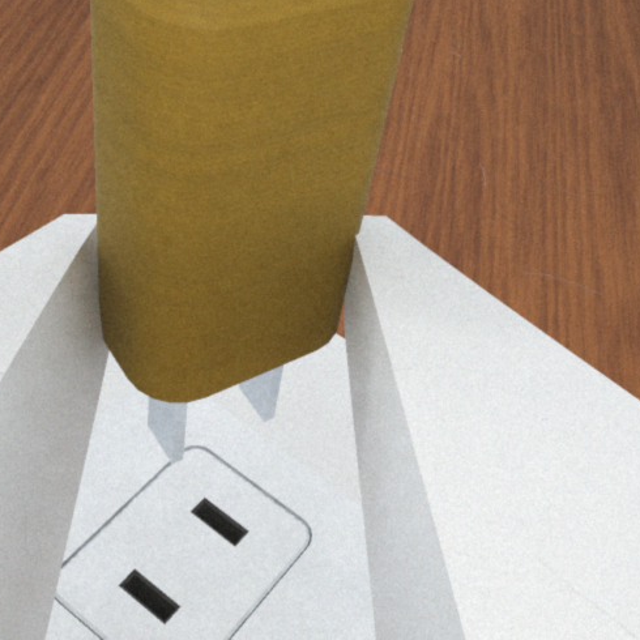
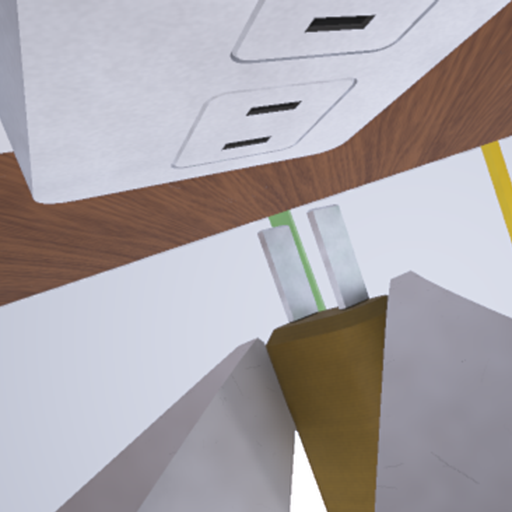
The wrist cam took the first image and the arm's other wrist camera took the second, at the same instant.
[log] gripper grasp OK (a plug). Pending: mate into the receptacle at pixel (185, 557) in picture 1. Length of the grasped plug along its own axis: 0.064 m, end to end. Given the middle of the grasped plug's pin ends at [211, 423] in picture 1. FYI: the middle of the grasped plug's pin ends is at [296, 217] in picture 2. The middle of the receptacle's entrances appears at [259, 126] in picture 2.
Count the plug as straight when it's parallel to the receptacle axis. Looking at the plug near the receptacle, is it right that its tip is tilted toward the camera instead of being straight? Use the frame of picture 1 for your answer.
Yes
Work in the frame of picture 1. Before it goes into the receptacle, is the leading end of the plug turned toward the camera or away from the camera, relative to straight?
toward
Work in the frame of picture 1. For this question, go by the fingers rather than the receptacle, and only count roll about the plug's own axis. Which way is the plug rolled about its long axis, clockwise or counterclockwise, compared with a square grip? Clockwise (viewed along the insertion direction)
counterclockwise
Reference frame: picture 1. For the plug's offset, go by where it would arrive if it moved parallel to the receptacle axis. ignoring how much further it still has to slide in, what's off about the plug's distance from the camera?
it's too far
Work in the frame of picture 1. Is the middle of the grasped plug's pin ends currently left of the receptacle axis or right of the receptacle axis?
right
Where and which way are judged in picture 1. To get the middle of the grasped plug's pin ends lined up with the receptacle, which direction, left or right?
left
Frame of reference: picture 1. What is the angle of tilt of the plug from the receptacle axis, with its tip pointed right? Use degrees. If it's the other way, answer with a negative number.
-2
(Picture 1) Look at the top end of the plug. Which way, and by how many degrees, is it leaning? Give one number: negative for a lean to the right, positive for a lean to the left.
-2°
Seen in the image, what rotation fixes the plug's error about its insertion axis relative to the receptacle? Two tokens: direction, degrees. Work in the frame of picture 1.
anticlockwise 20
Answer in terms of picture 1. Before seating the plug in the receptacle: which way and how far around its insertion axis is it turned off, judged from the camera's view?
clockwise 20°
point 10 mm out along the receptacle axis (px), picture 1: [186, 518]
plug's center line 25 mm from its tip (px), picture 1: [226, 282]
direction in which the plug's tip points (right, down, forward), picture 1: [-0.16, 0.71, 0.69]
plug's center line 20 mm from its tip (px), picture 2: [334, 329]
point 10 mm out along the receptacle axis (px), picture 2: [284, 193]
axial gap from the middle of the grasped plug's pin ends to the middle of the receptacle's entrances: 12 mm
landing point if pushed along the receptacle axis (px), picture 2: [270, 147]
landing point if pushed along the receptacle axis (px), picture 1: [209, 475]
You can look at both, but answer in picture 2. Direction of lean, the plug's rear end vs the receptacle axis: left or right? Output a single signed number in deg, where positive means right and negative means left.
-1
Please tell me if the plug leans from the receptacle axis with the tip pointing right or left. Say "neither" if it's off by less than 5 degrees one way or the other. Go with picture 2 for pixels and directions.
neither
